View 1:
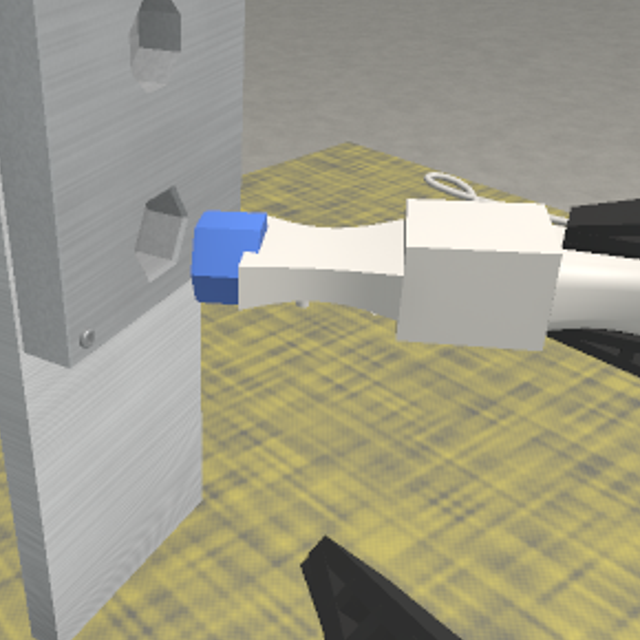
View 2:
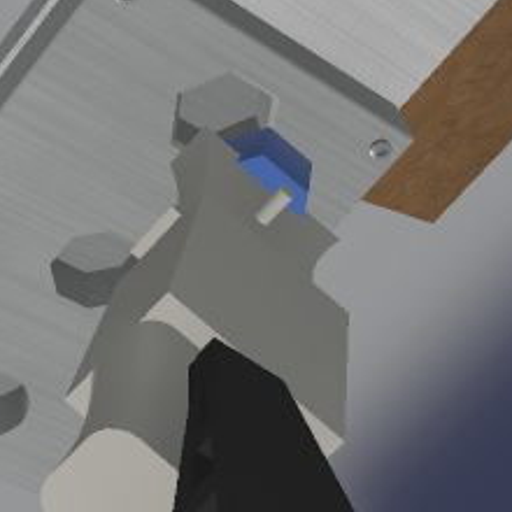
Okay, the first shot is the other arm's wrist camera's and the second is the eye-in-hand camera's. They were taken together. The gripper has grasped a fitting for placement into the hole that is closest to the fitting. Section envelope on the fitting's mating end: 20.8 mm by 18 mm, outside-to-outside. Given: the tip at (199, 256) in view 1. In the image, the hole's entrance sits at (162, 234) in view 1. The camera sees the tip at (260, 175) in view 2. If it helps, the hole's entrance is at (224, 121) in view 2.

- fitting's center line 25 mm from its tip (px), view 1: (310, 262)
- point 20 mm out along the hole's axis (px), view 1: (235, 251)
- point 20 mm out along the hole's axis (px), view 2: (241, 180)
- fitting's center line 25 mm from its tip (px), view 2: (245, 236)
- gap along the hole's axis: 14.0 mm
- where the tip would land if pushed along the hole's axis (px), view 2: (247, 134)
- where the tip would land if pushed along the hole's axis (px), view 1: (148, 243)
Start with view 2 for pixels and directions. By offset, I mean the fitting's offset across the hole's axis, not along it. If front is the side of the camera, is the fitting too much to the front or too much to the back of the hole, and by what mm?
Too much to the back, 4.6 mm.
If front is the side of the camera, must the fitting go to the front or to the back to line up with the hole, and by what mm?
To the front, 4.6 mm.
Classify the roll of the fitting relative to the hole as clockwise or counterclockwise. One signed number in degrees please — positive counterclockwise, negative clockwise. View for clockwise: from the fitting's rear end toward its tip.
-2
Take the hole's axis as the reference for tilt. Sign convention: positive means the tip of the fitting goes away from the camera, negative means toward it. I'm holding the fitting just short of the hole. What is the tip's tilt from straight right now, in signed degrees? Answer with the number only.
16
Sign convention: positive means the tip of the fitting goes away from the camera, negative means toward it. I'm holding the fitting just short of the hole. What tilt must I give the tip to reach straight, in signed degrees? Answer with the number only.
-16
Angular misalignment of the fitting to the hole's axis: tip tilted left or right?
right
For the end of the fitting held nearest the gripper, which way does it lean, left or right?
left
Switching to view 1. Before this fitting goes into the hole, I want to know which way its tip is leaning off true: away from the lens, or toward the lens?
Toward the lens
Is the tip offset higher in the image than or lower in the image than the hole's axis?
lower
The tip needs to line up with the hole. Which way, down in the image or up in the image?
up
